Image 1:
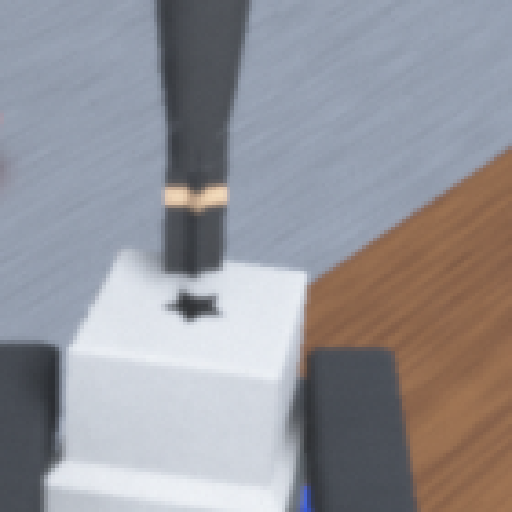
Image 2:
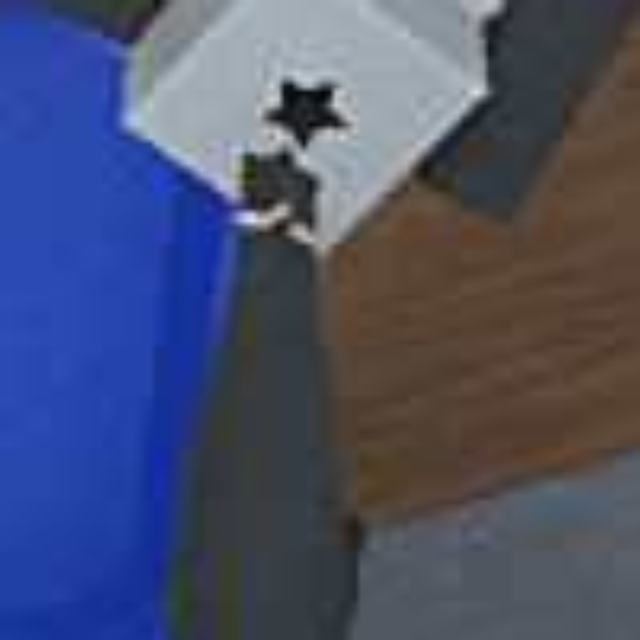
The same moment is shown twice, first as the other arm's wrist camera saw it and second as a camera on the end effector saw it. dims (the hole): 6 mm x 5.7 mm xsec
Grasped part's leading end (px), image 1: (191,268)
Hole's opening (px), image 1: (194,306)
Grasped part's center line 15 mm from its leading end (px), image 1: (197,108)
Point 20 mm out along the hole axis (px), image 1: (208,93)
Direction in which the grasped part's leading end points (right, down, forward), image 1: [-0.06, 0.97, 0.23]
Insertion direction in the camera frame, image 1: [-0.09, 0.94, 0.32]
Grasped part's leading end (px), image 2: (276,173)
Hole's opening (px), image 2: (305,111)
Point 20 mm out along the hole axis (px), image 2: (307,273)
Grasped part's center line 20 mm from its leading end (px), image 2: (267,363)
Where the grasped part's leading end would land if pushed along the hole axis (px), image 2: (276,165)
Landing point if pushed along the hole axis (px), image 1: (190,278)
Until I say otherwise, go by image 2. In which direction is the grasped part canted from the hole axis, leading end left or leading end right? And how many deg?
1.5° right
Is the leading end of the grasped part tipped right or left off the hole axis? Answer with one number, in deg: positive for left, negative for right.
-1.5
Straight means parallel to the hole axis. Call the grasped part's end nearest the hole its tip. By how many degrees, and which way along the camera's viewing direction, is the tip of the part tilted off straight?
5.2° toward the camera
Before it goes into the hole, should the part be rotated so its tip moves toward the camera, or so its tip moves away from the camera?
It should be rotated so its tip moves away from the camera.
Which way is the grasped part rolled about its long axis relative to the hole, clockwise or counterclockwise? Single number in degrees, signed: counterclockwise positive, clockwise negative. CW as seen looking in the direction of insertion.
19.5
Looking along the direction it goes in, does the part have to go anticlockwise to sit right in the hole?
No
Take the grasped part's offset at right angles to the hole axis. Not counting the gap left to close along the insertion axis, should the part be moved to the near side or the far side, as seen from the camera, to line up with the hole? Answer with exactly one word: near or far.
near
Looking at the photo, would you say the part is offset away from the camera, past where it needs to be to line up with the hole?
Yes
